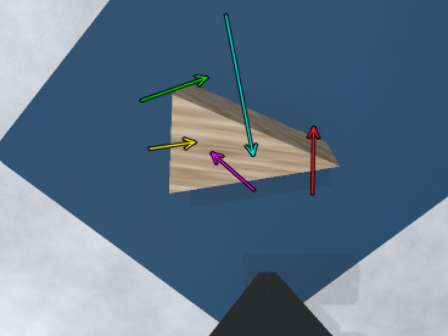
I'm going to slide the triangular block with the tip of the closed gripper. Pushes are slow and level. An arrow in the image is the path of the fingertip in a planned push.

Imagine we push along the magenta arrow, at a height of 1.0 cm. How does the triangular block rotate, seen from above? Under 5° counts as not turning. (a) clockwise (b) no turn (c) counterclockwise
a
